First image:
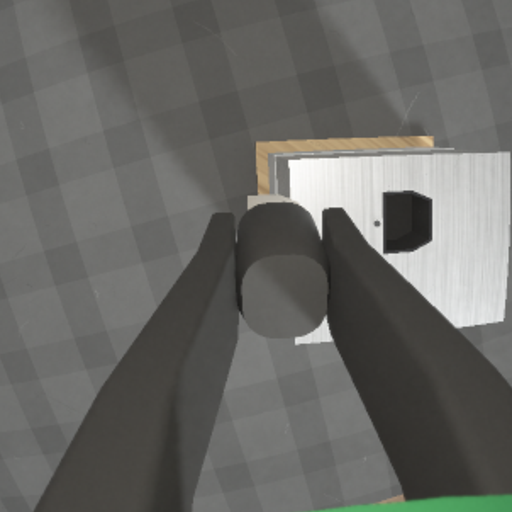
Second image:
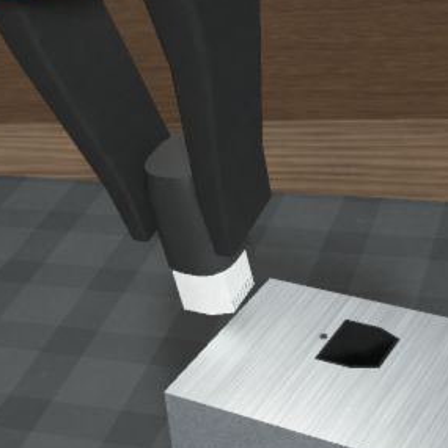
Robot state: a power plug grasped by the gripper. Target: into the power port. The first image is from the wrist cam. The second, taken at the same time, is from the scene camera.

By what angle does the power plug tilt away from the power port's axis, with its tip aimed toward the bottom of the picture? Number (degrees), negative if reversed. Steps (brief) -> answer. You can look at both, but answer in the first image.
Tip at (274, 222)
30 mm back along its center line: (280, 264)
If it were straight, that would be at (284, 243)
The difference has a component of 21.9 px toward the bottom of the picture
At about 4.21 px/mm, that's 21.9 / 4.21 = 5.2 mm
Its back end leans asin(5.2 / 30) = 10° that way, so its tip points toward the top of the picture
Answer: -10
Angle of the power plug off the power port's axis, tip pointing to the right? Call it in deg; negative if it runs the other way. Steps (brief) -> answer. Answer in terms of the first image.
Tip at (274, 222)
30 mm back along its center line: (280, 264)
If it were straight, that would be at (284, 243)
The difference has a component of 4.1 px to the left
At about 4.27 px/mm, that's 4.1 / 4.27 = 1.0 mm
Its back end leans asin(1.0 / 30) = 2° that way, so its tip points to the right
Answer: 2
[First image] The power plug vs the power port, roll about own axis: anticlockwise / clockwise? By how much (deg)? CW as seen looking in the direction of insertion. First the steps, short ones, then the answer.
Across its tip, its midline runs from (249, 223) to (298, 221)
Matched to the power port, that would run from (249, 223) to (298, 221)
So it's rolled about 0°
Answer: 0°
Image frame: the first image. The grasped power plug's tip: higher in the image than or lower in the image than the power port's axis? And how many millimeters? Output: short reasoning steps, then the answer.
Tip at (274, 222), power port at (407, 221)
Gap along the axis ≈ 3.9 mm
Pushed straight in, it lands at (272, 220)
Its miss has a component of 1.5 px toward the top of the picture
Scale that way ≈ 3.29 px/mm
Offset = 1.5 / 3.29 = 0.5 mm
Answer: higher, 0.5 mm
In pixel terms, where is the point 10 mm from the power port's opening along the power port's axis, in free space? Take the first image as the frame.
(419, 227)
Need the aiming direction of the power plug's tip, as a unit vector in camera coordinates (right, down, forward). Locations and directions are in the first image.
[0.04, -0.30, 0.95]
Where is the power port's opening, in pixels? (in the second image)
(359, 345)
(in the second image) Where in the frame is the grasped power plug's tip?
(221, 294)
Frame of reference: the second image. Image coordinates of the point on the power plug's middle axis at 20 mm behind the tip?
(205, 238)
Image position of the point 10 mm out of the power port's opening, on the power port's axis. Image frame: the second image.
(358, 313)
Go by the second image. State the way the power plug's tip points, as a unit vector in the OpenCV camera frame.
[0.24, 0.76, 0.60]
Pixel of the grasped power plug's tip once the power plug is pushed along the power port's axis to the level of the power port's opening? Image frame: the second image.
(222, 305)
